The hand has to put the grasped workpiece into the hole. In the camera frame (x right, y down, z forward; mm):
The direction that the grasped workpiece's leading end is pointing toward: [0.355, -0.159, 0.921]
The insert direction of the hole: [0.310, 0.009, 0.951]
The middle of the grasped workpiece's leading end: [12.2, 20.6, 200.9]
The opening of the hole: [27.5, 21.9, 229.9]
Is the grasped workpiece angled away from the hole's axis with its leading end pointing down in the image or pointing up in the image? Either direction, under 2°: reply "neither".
up
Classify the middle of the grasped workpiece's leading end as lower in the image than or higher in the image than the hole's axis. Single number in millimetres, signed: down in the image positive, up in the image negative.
-1.0
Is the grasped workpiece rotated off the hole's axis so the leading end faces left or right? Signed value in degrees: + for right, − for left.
+3
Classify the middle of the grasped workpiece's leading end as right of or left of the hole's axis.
left
